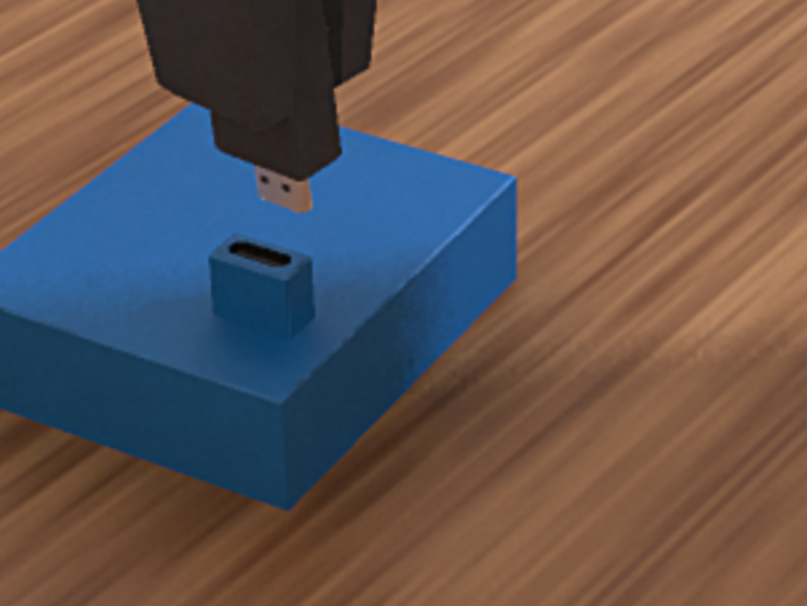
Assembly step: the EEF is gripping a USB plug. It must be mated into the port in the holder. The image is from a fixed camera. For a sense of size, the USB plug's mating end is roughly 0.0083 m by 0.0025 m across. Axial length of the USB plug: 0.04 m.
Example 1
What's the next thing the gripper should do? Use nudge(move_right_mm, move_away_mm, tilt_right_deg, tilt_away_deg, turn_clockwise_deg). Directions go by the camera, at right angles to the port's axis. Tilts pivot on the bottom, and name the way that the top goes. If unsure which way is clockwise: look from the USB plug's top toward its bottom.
nudge(-3.6, 2.5, 4, -1, -10)
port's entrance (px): [259, 254]
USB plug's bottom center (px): [285, 202]
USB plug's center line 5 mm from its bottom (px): [280, 167]
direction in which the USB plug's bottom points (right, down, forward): [0.07, 0.82, 0.56]
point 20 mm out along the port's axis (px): [249, 117]
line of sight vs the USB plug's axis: 59°
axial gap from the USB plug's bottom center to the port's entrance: 9.0 mm
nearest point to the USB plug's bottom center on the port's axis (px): [255, 193]
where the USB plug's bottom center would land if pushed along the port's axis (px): [289, 263]
